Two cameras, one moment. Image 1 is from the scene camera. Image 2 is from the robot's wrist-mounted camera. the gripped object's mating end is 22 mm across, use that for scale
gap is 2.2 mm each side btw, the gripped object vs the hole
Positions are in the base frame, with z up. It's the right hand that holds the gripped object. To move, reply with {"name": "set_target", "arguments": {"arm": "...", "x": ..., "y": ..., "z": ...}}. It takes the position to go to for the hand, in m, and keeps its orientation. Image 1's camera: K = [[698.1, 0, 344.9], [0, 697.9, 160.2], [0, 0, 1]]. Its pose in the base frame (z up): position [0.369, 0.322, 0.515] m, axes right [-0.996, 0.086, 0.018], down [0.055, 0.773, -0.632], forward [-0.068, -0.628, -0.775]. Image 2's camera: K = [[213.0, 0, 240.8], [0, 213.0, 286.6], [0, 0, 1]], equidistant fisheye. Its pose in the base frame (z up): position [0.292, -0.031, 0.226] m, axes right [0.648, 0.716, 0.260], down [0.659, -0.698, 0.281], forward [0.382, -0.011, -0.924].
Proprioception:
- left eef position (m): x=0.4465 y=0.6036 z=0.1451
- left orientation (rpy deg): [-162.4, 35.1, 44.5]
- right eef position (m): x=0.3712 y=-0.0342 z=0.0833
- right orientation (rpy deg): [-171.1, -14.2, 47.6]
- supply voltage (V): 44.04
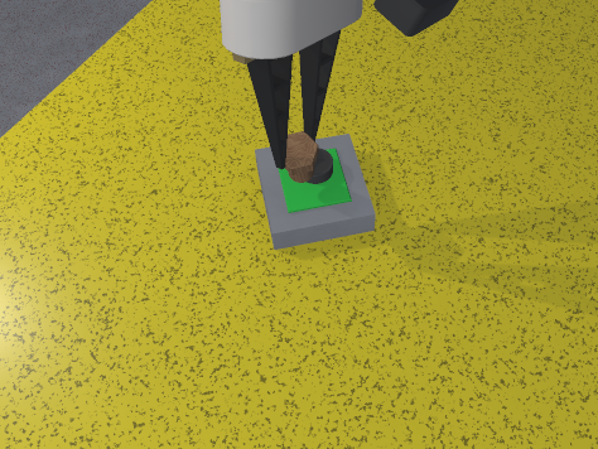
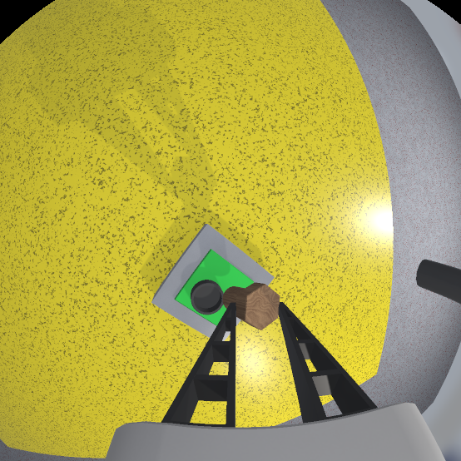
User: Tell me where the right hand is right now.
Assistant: x=0.3712 y=-0.0342 z=0.0833

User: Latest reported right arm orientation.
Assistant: [-171.1, -14.2, 47.6]

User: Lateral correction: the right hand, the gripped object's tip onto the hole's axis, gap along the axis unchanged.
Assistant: {"name": "set_target", "arguments": {"arm": "right", "x": 0.3584, "y": -0.0523, "z": 0.0833}}
